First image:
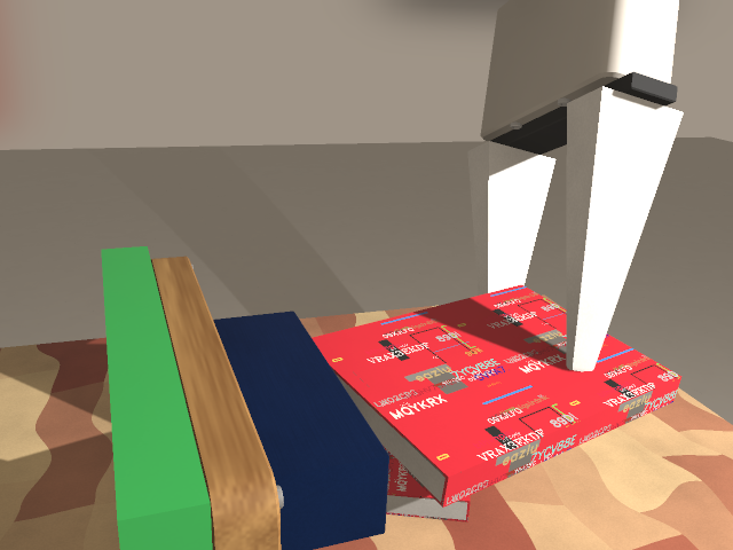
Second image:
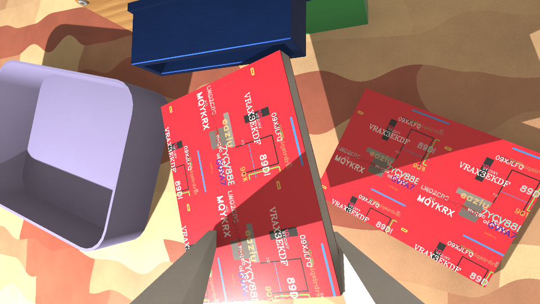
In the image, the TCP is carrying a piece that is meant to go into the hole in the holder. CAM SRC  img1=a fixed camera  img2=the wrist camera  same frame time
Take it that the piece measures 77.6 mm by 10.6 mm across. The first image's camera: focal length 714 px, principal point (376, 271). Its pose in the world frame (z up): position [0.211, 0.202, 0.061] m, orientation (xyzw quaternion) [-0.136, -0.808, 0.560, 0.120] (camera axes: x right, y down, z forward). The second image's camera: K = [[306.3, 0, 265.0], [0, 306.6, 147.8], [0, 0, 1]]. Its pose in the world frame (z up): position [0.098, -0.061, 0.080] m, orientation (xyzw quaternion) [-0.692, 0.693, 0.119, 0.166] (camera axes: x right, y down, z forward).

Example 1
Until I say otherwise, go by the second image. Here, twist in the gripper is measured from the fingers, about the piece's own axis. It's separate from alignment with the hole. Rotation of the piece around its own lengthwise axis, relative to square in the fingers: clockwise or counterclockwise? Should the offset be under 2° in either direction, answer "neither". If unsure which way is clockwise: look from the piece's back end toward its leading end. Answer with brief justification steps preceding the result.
Across its leading end, its midline runs from (168, 108) to (284, 53)
Square in the fingers, that would run from (146, 99) to (291, 68)
So it's rolled about 30° counterclockwise
=> counterclockwise

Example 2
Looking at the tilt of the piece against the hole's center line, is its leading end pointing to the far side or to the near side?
far side

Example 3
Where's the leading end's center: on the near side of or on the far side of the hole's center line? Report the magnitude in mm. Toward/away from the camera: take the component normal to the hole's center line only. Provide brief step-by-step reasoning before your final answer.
The second image: leading end at (219, 83), hole at (214, 60)
The first image: leading end at (364, 414), hole at (332, 403)
Let g be the gap along the axis, d the offset away from the second image's camera, and s the offset to the right in the second image
s ≈ 3.0 mm
In the second image it looks 11.4 mm out along the axis: 0.94 g + 0.33 d = 11.4
In the first image it looks 4.6 mm across the axis (down is positive): 1.0 d + 0.01 s = 4.6
Solving: g = 10.5 mm, d = 4.6 mm
=> far side, 4.6 mm

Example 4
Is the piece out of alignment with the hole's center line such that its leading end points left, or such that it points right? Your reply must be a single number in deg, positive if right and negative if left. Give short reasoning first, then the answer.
Leading end at (219, 83)
50 mm back along its center line: (239, 177)
If it were straight, that would be at (217, 179)
The difference has a component of 21.0 px right
At about 1.99 px/mm, that's 21.0 / 1.99 = 10.6 mm
Its back end leans asin(10.6 / 50) = 12° that way, so its leading end points left
=> -12

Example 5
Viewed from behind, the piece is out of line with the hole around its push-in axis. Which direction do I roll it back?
Clockwise

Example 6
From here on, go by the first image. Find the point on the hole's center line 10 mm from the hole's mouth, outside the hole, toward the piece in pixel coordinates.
(364, 398)

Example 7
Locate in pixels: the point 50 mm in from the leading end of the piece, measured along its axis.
(484, 373)

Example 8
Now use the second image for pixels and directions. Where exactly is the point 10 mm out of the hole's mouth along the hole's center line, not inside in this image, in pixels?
(214, 80)

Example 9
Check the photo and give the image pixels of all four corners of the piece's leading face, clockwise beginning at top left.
(160, 106), (279, 49), (289, 56), (174, 109)

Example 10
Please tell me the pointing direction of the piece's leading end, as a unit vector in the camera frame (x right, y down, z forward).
[-0.22, -0.96, 0.16]

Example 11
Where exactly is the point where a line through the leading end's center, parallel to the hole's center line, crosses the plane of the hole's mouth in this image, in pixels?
(220, 64)

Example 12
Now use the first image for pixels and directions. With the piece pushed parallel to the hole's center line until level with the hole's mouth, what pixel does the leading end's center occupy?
(332, 419)
